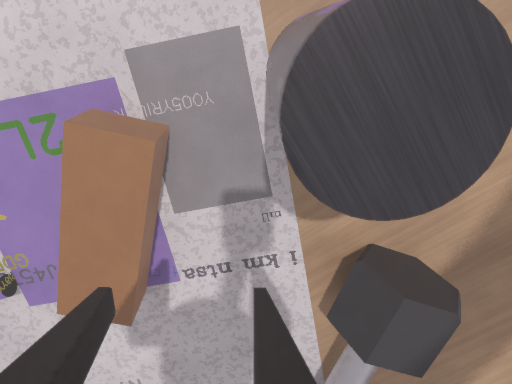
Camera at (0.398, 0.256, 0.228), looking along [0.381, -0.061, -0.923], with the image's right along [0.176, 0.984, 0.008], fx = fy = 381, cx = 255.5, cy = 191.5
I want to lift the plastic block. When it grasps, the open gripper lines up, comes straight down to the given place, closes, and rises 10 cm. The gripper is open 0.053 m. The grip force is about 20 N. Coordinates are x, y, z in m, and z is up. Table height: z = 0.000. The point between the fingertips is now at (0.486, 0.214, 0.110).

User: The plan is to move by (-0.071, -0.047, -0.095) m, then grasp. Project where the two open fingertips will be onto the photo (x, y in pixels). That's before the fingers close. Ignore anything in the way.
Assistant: (48, 95) and (145, 96)

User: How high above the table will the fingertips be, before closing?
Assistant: 0.014 m

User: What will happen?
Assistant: The fingers miss it, and close on air.

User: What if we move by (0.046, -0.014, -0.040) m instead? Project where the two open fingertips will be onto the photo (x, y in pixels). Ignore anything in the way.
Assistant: (142, 324) and (243, 324)
